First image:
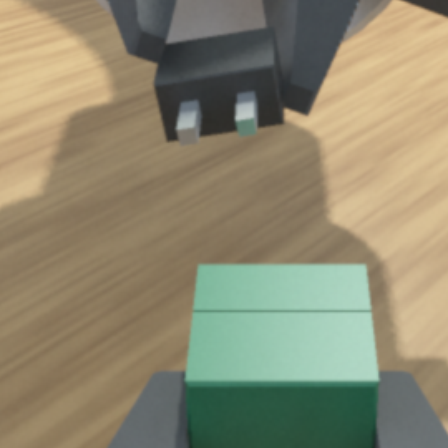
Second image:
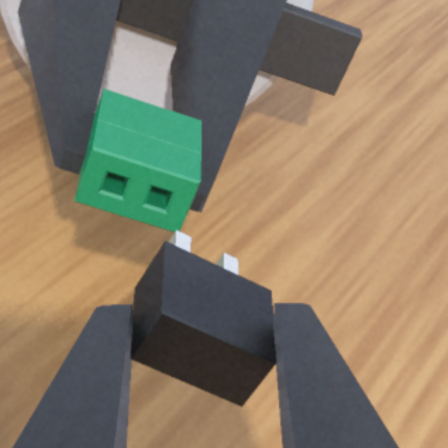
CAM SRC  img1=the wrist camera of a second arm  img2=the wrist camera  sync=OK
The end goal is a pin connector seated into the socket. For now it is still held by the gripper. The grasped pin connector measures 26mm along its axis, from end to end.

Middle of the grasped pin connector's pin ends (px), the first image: (216, 132)
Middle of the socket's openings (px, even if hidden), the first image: (282, 304)
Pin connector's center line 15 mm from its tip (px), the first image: (220, 89)
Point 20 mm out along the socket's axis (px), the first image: (282, 224)
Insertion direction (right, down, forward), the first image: [0.00, 0.54, -0.84]
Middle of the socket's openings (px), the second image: (136, 192)
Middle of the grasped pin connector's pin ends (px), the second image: (203, 250)
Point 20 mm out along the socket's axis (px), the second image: (130, 256)
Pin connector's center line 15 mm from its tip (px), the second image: (203, 311)
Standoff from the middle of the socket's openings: 27.9 mm
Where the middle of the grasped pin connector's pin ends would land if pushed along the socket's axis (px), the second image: (203, 160)
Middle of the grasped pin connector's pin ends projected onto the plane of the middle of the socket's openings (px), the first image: (205, 232)
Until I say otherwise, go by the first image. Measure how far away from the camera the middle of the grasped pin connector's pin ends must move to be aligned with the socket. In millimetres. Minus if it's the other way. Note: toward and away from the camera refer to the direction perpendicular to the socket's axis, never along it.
9.3
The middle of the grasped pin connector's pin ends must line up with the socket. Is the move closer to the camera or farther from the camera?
Farther
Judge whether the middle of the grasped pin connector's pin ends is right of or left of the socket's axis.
Left
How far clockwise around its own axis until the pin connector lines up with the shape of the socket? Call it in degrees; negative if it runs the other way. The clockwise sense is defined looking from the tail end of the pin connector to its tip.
-9
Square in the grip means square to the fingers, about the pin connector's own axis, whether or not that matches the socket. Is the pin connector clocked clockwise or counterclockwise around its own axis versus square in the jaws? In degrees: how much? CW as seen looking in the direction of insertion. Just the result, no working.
30° clockwise
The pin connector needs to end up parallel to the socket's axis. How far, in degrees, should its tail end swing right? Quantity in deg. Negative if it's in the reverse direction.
0
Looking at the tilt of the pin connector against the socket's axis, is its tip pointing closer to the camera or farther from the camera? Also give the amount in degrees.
0°
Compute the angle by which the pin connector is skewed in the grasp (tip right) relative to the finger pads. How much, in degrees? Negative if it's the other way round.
0
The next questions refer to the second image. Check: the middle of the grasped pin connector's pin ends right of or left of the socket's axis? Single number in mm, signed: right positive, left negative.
11.1
